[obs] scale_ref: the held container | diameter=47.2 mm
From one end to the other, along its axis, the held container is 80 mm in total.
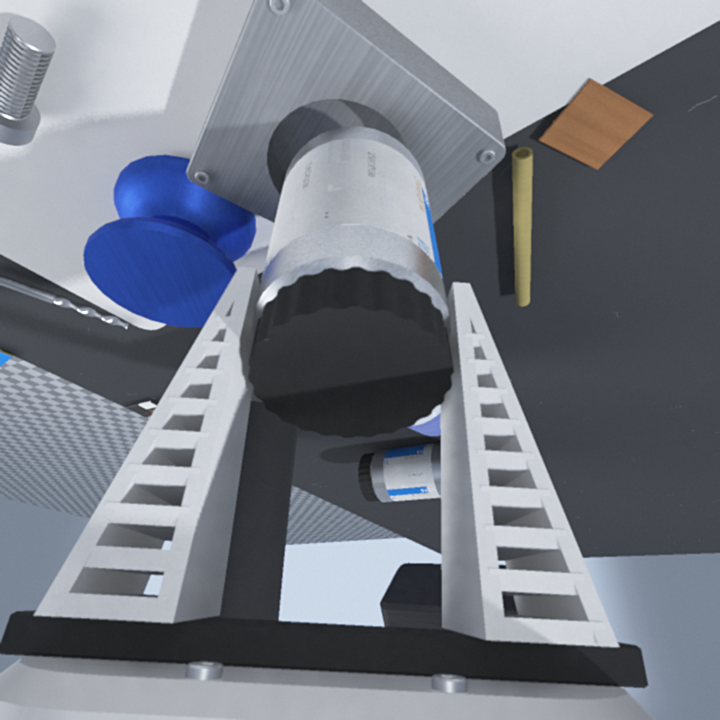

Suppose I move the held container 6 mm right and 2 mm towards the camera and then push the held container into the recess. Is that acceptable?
Not yet. That move goes the wrong way. Tilt the held container's rear end 10.6° away from the camera, pivoting on its leading end. Shift the held container 6 mm left and 2 mm towards the camera. Then guide it straight in.
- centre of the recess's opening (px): (338, 170)
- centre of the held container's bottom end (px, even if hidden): (354, 197)
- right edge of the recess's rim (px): (408, 177)
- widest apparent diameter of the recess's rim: 144 px
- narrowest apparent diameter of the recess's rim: 124 px
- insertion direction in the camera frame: [0.04, -0.85, 0.52]
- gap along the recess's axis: 11 mm
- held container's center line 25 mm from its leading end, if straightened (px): (351, 251)
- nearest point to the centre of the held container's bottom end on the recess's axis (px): (336, 191)
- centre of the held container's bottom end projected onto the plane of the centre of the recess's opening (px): (356, 176)
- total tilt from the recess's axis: 10.6°
